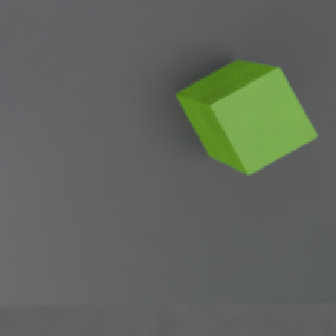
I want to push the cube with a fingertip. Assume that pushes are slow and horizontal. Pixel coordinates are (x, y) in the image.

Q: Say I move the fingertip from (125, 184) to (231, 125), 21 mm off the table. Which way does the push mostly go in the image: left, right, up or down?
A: right

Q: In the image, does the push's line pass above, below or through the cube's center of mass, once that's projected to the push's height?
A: Through it

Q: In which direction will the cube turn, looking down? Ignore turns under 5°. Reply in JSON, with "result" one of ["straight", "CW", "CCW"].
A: {"result": "straight"}
